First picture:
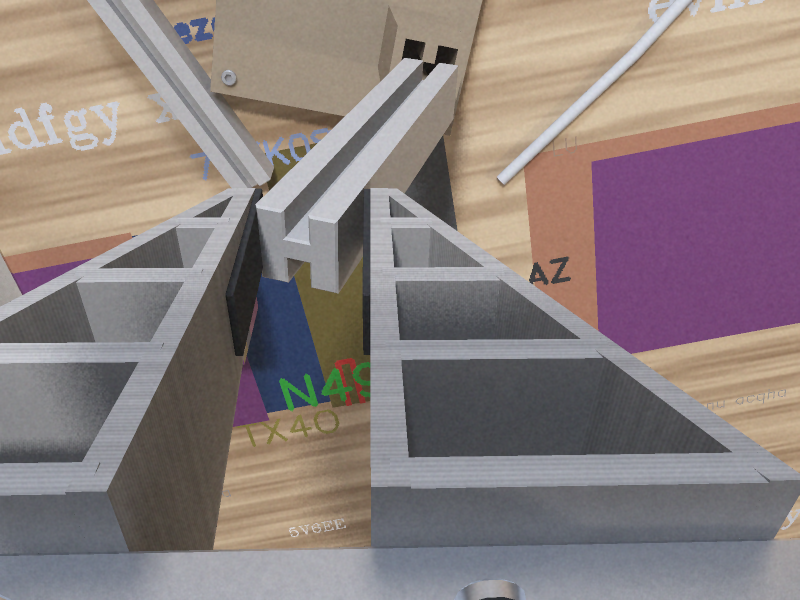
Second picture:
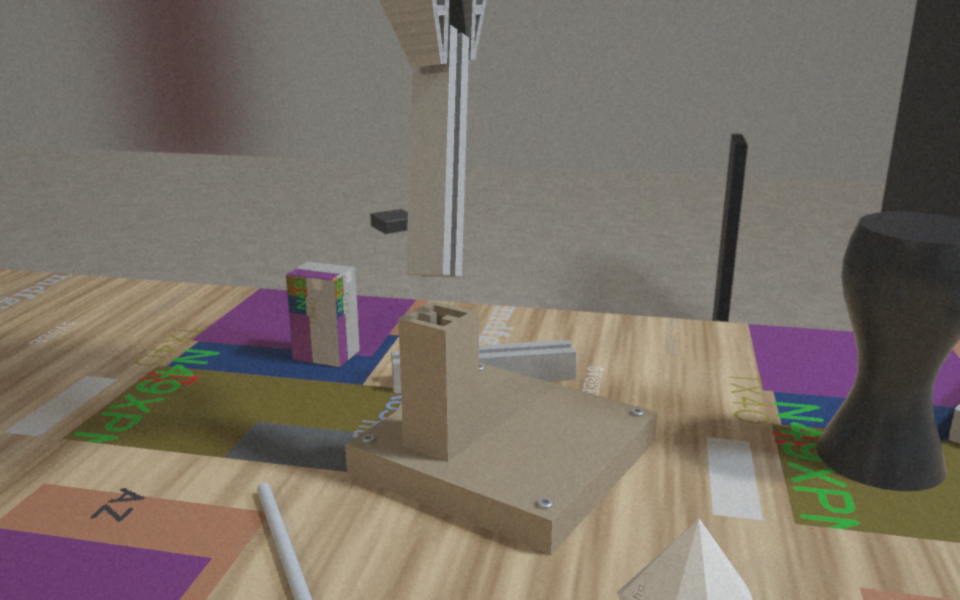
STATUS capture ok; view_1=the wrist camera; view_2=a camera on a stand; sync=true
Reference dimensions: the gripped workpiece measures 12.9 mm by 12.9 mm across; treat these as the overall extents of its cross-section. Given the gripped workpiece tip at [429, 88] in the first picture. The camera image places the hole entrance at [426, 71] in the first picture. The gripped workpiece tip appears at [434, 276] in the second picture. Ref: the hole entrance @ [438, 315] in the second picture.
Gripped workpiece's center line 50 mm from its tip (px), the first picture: [357, 177]
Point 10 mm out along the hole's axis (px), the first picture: [430, 79]
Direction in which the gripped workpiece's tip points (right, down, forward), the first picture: [0.29, -0.56, 0.78]
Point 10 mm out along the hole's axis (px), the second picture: [438, 285]
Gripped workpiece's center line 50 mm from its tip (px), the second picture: [439, 117]
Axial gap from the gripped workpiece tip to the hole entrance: 12.9 mm
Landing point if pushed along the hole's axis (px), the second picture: [435, 314]
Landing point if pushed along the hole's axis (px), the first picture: [424, 77]
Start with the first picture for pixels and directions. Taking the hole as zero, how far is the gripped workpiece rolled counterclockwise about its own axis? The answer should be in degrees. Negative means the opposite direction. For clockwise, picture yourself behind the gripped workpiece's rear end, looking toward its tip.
8
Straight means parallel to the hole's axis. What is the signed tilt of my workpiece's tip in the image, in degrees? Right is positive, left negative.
21°
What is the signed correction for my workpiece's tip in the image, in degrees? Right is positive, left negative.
-21°
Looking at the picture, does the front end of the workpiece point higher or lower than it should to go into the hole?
higher
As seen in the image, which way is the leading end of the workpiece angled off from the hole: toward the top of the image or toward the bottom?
top
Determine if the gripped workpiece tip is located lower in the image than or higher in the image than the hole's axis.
Lower
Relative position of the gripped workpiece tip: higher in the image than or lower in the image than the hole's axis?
Lower
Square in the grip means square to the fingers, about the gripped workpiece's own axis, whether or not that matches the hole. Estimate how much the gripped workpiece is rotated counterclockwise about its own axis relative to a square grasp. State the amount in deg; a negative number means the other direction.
-2
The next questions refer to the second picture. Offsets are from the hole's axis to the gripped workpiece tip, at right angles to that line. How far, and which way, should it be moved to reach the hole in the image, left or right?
1.2 mm right
